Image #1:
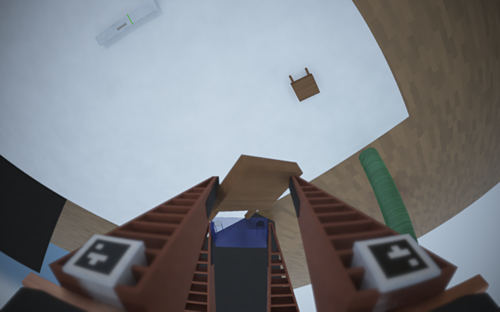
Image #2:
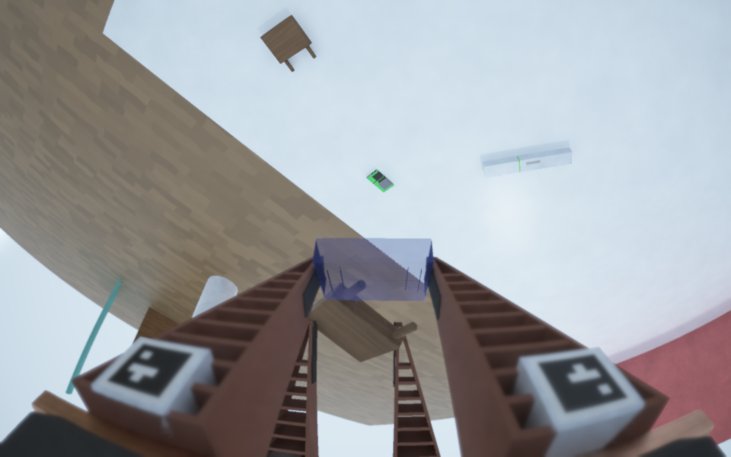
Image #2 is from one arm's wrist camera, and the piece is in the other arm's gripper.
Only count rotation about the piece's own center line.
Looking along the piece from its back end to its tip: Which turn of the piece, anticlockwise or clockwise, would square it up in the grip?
clockwise
